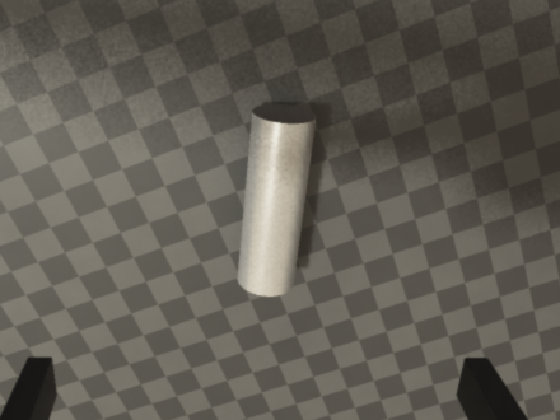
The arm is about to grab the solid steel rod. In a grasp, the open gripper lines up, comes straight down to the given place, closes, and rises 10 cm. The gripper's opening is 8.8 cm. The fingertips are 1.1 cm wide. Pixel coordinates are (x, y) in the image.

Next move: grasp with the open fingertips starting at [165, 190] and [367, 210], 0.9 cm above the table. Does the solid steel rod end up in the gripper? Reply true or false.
true
